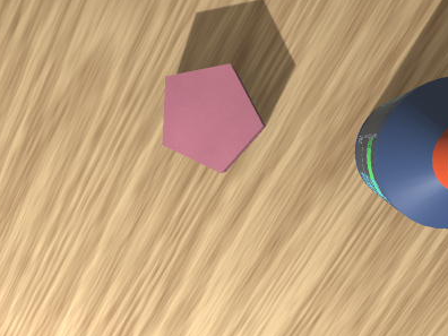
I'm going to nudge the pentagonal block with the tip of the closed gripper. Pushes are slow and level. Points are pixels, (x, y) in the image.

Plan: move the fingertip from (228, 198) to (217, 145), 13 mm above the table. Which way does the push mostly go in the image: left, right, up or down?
up

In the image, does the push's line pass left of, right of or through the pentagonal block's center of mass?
Through it

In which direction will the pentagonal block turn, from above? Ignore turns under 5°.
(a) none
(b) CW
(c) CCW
a
